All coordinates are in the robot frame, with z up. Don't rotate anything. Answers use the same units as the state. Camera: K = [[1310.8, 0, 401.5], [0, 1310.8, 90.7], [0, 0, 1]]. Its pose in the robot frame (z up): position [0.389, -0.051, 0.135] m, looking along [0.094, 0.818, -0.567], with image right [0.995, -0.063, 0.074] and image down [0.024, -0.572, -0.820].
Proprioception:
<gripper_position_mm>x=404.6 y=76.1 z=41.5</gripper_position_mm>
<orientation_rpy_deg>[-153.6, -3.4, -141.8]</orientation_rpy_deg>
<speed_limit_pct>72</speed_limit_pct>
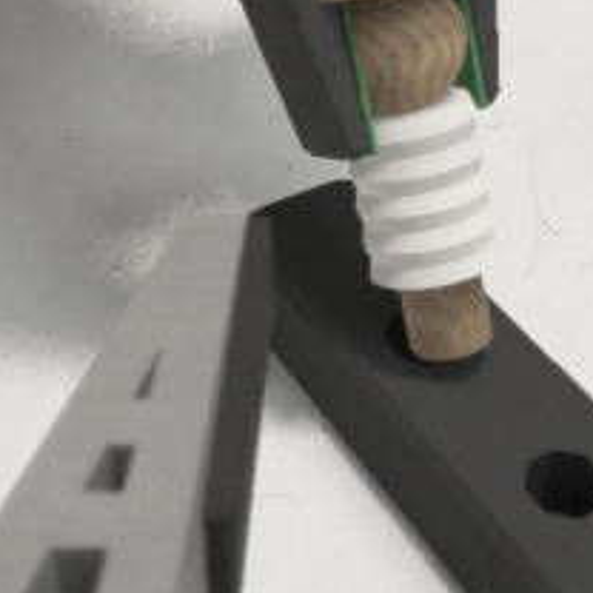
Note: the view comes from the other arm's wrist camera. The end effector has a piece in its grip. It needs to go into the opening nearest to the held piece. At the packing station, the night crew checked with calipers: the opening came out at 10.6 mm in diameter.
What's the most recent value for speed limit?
72%
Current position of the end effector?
x=404.6 y=76.1 z=41.5
